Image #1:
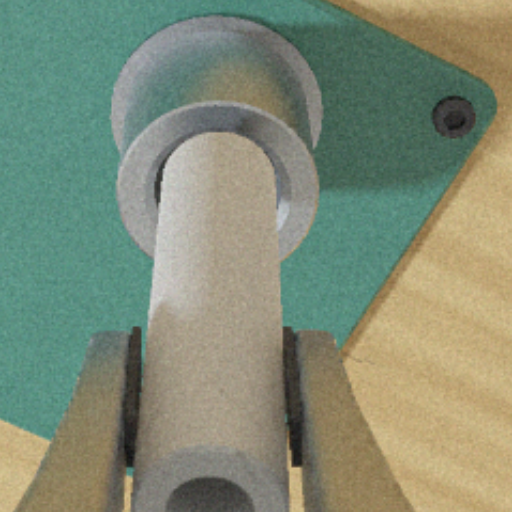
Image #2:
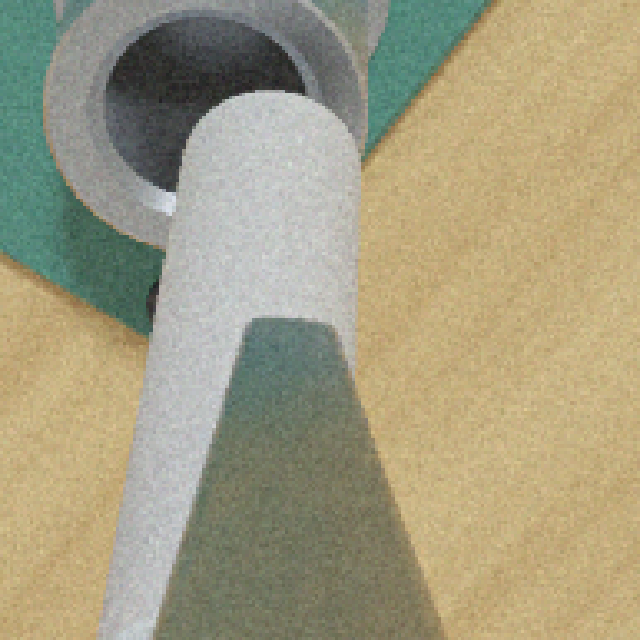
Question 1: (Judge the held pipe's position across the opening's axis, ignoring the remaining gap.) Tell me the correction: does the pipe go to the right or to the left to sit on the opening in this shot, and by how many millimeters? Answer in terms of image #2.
To the left, 5 millimeters
